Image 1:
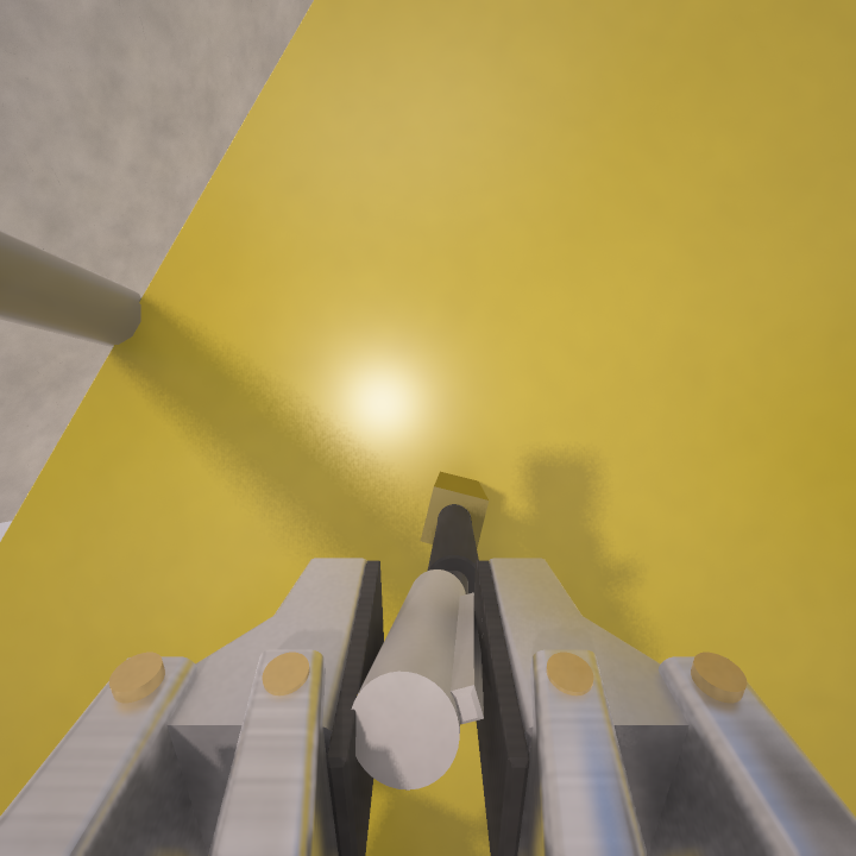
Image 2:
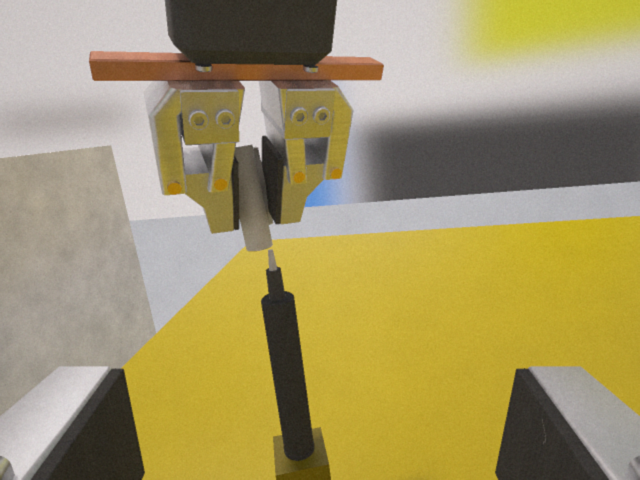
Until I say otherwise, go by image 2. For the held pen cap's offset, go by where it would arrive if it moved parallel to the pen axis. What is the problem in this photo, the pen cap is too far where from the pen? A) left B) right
A
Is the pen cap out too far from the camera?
Yes
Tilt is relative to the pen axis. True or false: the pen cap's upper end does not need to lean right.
false
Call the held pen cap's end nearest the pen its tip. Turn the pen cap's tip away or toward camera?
away
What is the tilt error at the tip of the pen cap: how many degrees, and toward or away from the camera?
3° toward the camera
